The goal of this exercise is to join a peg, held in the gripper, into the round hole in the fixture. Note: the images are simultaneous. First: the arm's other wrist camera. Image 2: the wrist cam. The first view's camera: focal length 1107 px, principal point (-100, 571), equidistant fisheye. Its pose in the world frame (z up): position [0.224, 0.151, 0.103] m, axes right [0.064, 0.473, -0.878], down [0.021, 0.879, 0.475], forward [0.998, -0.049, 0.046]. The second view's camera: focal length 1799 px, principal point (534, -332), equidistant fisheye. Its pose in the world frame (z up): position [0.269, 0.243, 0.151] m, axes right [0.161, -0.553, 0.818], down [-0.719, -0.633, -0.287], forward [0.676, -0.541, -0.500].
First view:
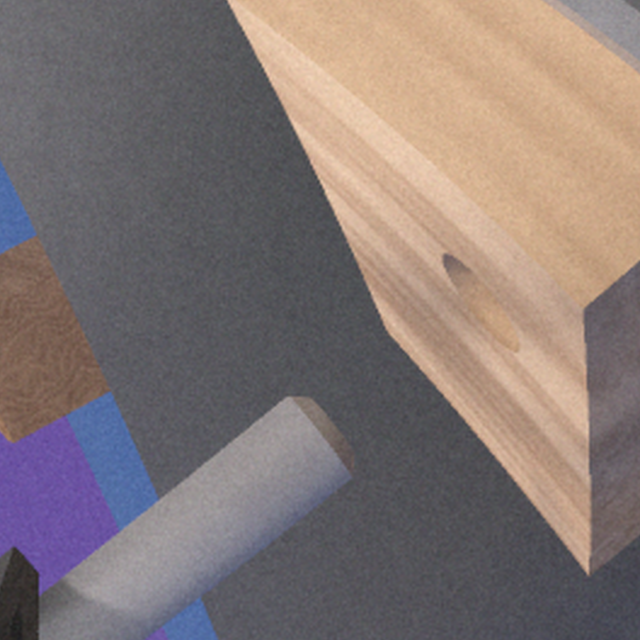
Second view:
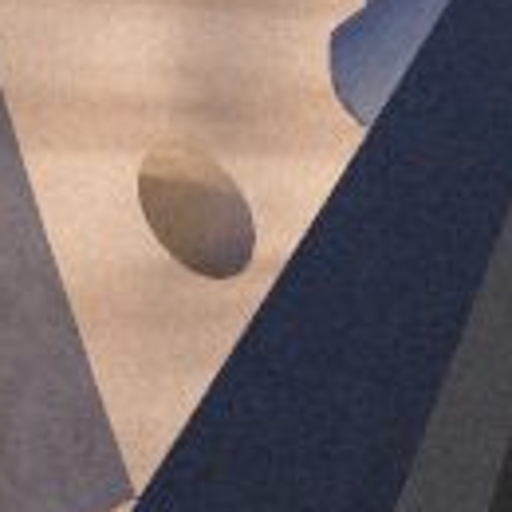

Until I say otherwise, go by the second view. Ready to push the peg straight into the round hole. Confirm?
Yes. It's lined up and straight, so guide it straight in.
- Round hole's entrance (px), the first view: (480, 303)
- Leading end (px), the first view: (333, 426)
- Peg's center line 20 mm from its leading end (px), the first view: (189, 541)
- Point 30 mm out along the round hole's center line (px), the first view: (268, 473)
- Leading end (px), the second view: (364, 91)
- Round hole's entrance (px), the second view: (197, 210)
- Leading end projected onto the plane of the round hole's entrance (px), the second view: (194, 206)
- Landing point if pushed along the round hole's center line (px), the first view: (482, 305)
